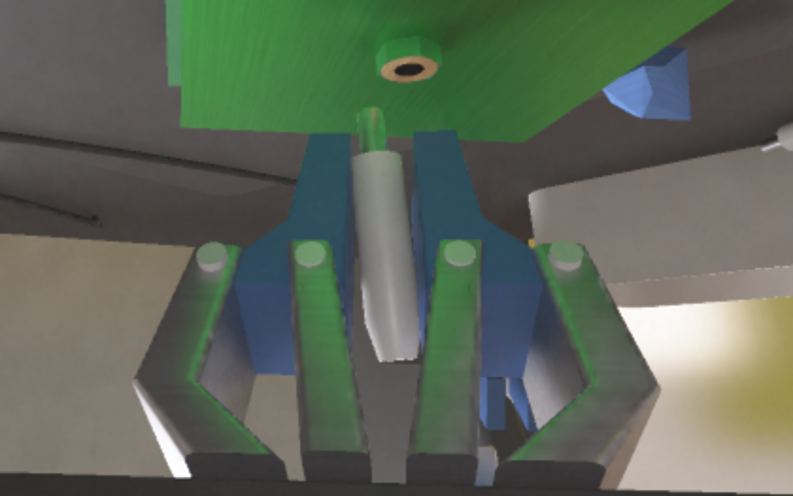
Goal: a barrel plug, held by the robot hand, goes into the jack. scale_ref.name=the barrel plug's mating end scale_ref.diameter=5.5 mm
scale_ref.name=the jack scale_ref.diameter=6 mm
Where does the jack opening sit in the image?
[409, 69]
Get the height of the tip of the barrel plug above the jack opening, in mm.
4 mm
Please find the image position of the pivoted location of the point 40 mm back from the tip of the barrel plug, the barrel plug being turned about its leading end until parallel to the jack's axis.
[381, 305]
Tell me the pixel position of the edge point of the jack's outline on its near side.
[409, 63]
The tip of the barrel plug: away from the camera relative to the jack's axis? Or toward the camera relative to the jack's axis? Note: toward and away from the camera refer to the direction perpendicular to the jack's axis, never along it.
Away
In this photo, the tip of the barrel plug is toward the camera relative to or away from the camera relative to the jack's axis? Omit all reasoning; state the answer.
Away
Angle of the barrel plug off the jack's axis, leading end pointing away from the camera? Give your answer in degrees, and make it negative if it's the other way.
0.3
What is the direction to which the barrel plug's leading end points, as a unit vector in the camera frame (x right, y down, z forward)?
[-0.08, -0.94, 0.34]
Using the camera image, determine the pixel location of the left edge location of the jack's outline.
[393, 71]
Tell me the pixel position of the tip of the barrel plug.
[369, 110]
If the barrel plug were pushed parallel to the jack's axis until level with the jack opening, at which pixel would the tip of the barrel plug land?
[368, 93]
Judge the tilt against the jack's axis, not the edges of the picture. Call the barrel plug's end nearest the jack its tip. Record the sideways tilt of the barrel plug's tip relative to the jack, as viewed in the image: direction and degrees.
Left, 2.9°
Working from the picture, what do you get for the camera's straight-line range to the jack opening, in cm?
12.8 cm
